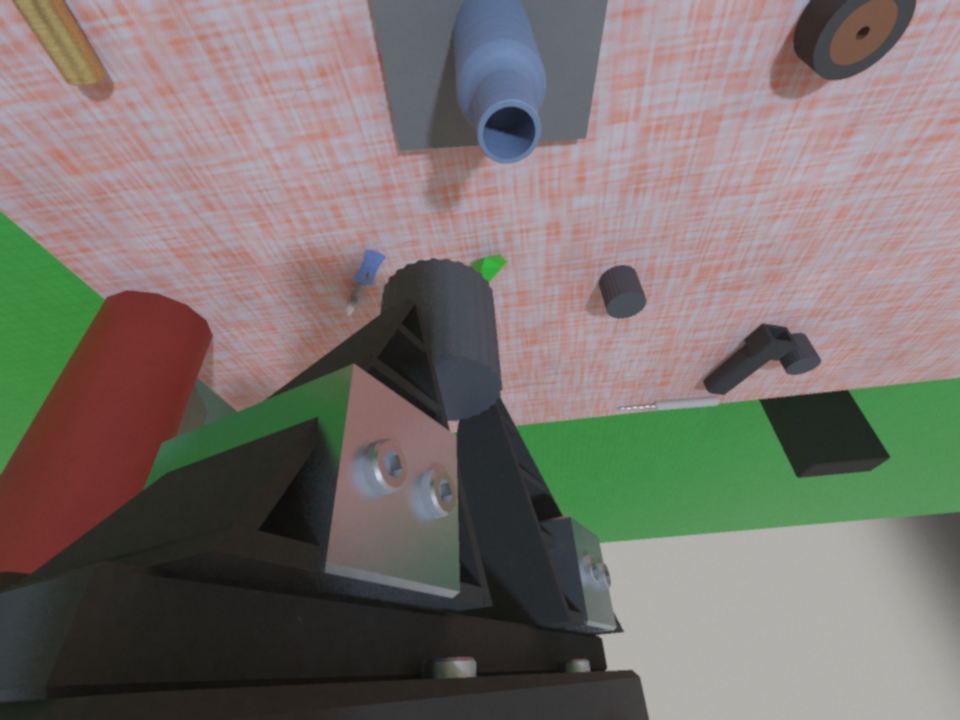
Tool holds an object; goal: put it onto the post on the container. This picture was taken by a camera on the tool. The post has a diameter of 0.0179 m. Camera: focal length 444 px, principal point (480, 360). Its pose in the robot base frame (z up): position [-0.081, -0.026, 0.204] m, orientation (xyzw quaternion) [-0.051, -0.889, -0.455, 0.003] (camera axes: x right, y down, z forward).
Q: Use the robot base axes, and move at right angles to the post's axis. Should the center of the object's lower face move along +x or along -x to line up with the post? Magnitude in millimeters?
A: -x, 20.6 mm
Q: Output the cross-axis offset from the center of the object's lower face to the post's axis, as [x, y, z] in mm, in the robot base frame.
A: [-20.6, -5.8, 0.0]
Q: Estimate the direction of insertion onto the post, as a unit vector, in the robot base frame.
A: [0.00, 0.00, -1.00]
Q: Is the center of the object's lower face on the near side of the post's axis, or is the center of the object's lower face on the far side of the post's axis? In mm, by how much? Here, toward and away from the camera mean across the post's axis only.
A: Far side, 6.2 mm
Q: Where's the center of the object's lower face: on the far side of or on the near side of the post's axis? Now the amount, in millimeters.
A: Far side, 6.2 mm
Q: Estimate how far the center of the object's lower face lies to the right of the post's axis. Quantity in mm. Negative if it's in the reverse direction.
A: -20.5
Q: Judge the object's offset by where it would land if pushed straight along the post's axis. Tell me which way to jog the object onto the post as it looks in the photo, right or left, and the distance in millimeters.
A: Right, 20.5 millimeters
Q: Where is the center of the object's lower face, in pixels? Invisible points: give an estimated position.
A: (438, 300)
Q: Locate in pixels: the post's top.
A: (509, 134)
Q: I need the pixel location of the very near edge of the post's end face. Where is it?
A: (508, 100)
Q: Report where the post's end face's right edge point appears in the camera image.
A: (541, 131)
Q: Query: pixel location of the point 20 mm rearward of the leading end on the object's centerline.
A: (438, 377)
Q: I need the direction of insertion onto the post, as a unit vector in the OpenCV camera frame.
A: [-0.05, -0.81, 0.59]
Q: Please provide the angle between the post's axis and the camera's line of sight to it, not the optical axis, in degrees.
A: 28°
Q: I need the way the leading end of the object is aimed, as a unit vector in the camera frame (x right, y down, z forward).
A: [-0.05, -0.81, 0.59]
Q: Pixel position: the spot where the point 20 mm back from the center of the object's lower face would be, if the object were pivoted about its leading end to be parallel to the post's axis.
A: (438, 377)
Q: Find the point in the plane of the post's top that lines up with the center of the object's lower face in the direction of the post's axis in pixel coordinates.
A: (438, 161)
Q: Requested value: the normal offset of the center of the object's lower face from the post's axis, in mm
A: 21.4 mm
